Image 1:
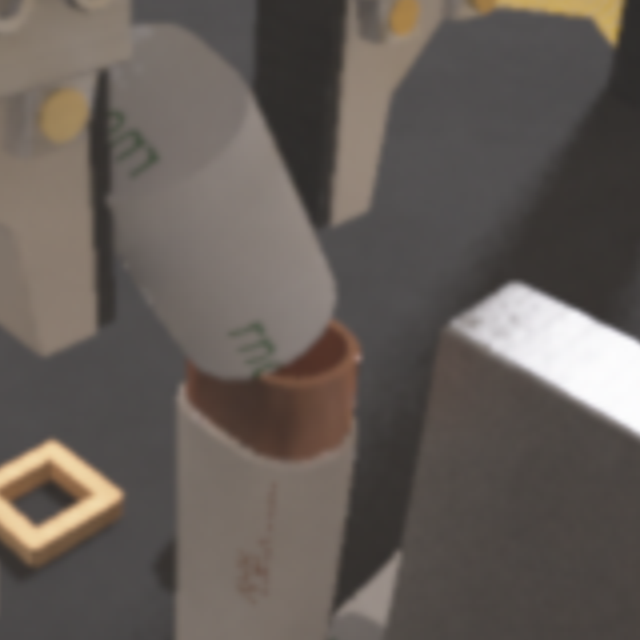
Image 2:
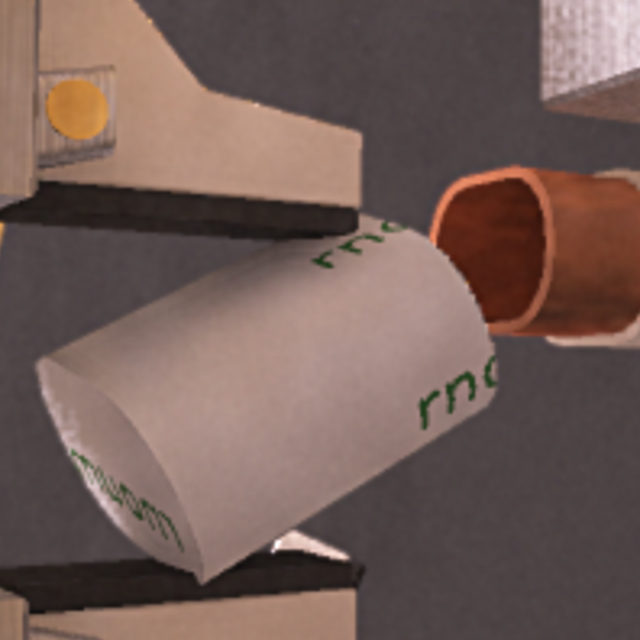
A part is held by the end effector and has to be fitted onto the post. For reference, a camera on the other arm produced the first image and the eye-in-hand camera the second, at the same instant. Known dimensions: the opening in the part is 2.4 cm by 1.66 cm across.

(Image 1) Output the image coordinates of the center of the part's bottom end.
[237, 288]
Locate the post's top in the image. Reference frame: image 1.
[271, 332]
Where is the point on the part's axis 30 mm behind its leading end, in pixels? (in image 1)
[136, 106]
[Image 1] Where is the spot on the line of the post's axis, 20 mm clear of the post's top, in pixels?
[280, 185]
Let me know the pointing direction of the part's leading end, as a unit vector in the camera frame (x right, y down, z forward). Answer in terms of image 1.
[0.37, 0.51, 0.77]
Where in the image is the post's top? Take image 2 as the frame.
[487, 252]
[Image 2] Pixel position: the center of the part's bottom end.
[407, 308]
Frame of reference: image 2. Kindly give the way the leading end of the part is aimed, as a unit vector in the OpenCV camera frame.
[0.73, -0.46, 0.50]
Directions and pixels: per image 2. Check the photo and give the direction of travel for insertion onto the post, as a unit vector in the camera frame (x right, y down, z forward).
[0.82, 0.02, 0.57]
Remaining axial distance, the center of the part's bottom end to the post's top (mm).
8.3 mm
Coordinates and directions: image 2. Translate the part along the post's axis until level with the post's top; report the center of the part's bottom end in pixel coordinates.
[483, 311]
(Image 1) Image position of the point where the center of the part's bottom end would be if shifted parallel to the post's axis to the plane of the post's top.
[235, 347]
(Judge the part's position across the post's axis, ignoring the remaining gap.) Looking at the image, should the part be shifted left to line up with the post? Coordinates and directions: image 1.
No
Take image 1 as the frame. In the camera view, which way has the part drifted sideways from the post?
To the left
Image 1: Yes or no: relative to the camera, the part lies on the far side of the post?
No
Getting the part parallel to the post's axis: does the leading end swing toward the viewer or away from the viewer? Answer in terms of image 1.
toward
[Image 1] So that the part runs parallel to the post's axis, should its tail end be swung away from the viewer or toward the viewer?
away
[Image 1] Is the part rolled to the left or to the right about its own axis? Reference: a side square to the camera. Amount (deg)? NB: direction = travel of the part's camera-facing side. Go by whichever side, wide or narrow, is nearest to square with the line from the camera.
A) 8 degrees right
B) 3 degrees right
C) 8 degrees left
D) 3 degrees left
A
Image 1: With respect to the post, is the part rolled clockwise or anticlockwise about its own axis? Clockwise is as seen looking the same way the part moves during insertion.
clockwise
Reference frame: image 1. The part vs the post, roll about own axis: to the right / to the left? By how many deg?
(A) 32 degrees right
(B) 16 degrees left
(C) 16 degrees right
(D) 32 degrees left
B
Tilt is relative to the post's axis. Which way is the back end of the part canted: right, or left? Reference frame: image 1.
It's canted left.
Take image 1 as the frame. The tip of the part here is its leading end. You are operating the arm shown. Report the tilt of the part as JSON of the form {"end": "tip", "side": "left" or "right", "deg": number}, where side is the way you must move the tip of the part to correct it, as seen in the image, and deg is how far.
{"end": "tip", "side": "left", "deg": 20}
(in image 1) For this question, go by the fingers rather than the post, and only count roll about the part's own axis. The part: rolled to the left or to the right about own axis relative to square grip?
left
